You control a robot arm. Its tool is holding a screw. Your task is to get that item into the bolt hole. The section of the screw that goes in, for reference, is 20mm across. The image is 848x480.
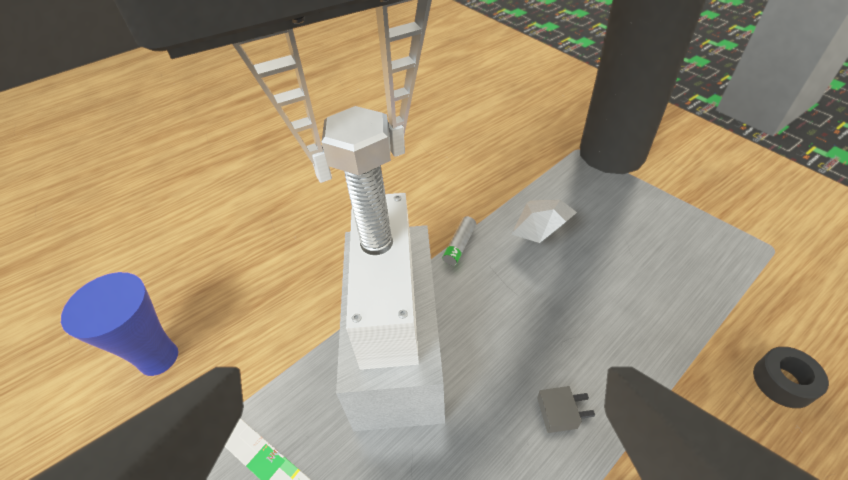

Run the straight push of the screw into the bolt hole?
Yes. It's lined up and straight, so guide it straight in.

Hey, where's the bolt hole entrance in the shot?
(376, 242)

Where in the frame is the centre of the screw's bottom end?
(375, 239)

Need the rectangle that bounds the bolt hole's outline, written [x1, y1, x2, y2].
[360, 230, 393, 255]

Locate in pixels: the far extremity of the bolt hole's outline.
(374, 230)

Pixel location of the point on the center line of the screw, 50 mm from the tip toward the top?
(364, 177)

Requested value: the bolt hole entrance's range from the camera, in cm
29.1 cm

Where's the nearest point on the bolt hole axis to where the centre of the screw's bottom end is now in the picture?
(376, 239)

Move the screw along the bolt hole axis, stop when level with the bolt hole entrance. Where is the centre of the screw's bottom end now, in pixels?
(376, 242)
